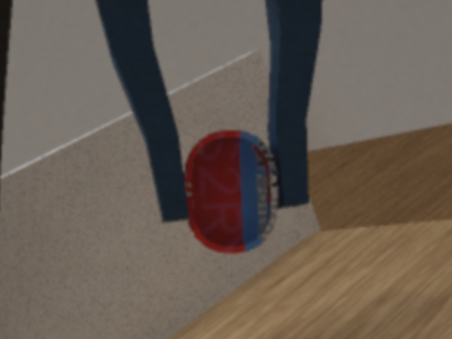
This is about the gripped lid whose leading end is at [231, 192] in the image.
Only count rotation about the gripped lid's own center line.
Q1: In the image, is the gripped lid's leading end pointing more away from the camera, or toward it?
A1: Toward
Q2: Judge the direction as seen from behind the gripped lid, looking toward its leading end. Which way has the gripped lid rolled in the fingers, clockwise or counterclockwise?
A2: Counterclockwise
